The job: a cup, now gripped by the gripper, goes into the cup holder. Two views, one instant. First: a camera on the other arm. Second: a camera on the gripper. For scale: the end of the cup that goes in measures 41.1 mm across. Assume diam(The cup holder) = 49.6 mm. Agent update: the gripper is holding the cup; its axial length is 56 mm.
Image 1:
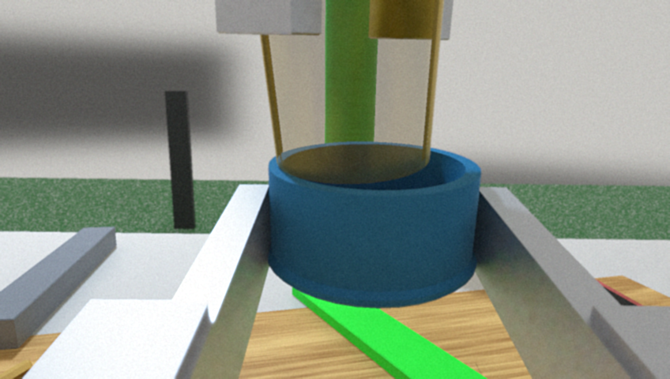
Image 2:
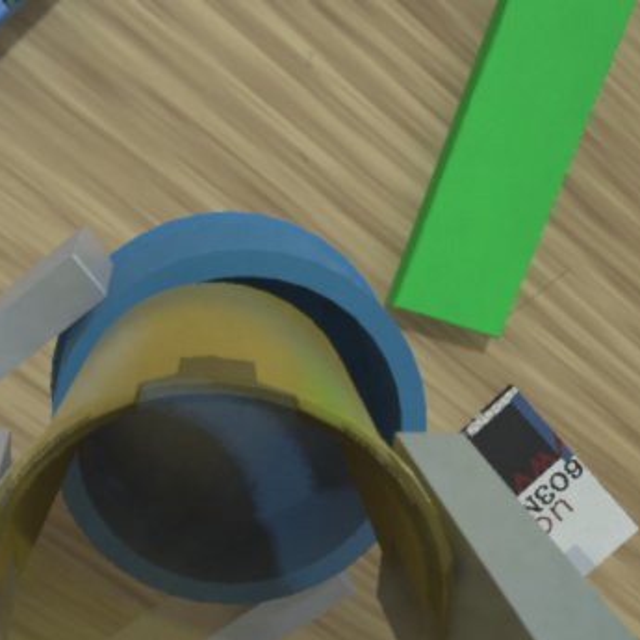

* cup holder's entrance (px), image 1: x=372, y=162
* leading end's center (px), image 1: x=352, y=156
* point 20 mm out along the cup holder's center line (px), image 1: x=375, y=88
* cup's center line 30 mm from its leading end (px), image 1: x=350, y=40
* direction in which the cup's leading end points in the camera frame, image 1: [0.04, 0.92, 0.38]
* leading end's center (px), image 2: x=212, y=419
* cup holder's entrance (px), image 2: x=238, y=438
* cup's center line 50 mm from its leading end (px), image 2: x=207, y=586
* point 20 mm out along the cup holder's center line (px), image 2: x=254, y=490
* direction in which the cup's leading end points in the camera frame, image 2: [0.07, -0.37, 0.93]
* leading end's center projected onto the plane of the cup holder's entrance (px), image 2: x=211, y=414
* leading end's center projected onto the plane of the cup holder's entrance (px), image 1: x=352, y=163
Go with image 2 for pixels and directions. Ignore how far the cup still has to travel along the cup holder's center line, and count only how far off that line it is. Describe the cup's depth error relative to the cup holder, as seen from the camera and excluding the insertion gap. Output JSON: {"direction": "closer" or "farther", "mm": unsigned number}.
{"direction": "closer", "mm": 4.8}
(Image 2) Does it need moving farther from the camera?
Yes.
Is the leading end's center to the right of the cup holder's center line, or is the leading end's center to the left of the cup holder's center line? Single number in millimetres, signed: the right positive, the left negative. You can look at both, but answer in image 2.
-3.1
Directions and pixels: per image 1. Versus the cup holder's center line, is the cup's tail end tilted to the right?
no
